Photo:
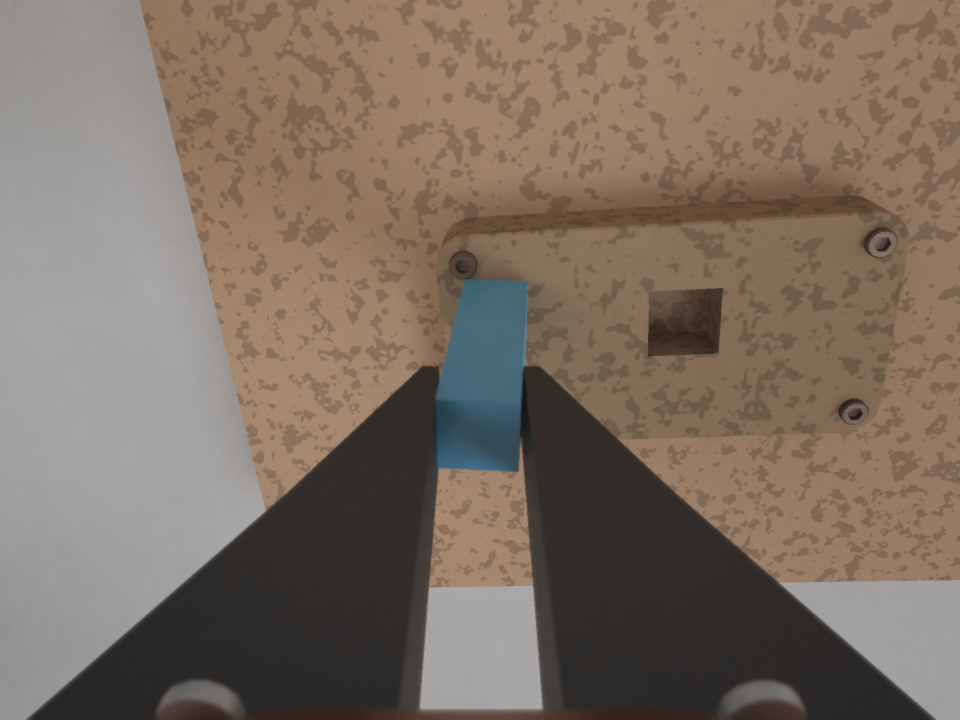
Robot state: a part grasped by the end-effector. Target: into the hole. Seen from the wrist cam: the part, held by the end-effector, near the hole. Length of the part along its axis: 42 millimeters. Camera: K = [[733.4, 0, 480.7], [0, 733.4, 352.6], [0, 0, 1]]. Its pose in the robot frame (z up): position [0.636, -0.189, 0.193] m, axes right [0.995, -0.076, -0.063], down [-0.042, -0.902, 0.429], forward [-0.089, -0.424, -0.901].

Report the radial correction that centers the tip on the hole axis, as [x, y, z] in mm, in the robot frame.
[35.9, -5.1, 0.0]

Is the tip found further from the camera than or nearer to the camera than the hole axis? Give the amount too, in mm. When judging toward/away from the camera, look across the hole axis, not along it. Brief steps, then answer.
Tip at (496, 308), hole at (684, 323)
Gap along the axis ≈ 0.6 mm
Pushed straight in, it lands at (496, 307)
Its miss has a component of 50.4 px nearer to the camera
Scale that way ≈ 4.78 px/mm
Offset = 50.4 / 4.78 = 10.5 mm
Answer: nearer, 10.5 mm

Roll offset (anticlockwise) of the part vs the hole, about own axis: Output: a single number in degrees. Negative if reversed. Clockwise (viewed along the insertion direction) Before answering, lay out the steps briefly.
Across its tip, its midline runs from (465, 307) to (527, 309)
Matched to the hole, that would run from (465, 309) to (527, 307)
So it's rolled about 5° clockwise
Answer: -5

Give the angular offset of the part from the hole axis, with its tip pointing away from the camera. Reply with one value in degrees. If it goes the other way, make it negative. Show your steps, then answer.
Tip at (496, 308)
30 mm back along its center line: (484, 390)
If it were straight, that would be at (487, 380)
The difference has a component of 9.9 px further from the camera
At about 5.73 px/mm, that's 9.9 / 5.73 = 1.7 mm
Its tail end leans asin(1.7 / 30) = 3° that way, so its tip points nearer to the camera
Answer: -3

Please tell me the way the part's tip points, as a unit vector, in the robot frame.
[0.02, 0.06, -1.00]

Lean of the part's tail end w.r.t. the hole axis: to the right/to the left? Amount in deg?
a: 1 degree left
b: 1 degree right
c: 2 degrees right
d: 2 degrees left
d

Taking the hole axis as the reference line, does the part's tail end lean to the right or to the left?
left
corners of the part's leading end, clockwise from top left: (464, 279), (528, 280), (526, 337), (465, 334)
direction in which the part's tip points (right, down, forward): [0.08, -0.48, 0.87]
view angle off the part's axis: 26 degrees
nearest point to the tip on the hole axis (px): (685, 324)
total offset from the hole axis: 36.3 mm
